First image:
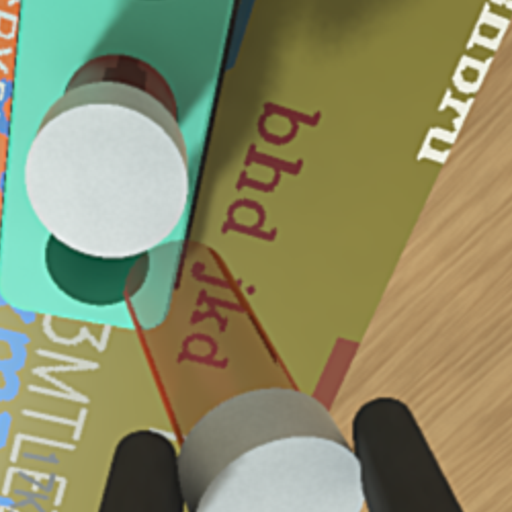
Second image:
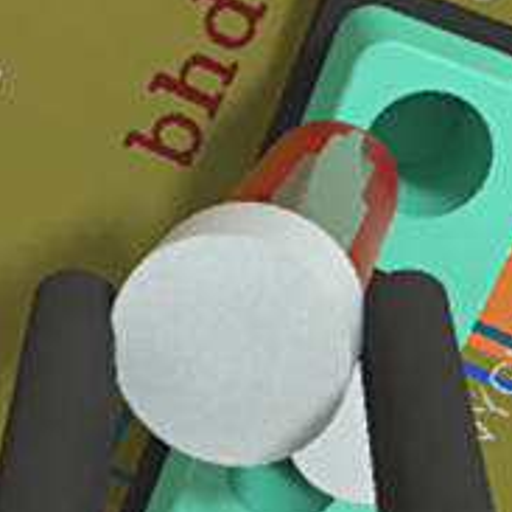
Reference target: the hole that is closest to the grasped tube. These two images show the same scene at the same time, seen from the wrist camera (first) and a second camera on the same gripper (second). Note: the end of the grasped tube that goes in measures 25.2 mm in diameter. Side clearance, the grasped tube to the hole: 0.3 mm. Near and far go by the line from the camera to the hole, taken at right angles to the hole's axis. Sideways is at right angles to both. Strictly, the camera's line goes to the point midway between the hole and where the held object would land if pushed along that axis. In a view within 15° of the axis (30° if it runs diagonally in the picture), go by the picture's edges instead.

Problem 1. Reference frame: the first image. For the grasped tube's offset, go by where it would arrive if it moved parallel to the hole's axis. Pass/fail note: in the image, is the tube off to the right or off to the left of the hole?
Off to the right
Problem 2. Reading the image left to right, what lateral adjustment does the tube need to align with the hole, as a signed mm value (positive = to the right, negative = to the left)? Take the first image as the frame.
-19 mm
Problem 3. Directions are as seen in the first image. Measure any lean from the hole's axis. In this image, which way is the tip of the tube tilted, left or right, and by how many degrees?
Left, 13.3 degrees
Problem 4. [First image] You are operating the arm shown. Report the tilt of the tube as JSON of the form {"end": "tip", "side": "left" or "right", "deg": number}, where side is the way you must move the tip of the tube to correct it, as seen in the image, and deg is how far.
{"end": "tip", "side": "right", "deg": 13.3}
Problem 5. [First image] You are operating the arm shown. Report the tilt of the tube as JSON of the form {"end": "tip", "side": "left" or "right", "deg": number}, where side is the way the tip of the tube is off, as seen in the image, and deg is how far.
{"end": "tip", "side": "left", "deg": 13.3}
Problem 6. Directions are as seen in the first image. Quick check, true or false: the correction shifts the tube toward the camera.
False
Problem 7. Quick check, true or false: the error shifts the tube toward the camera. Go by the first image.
True
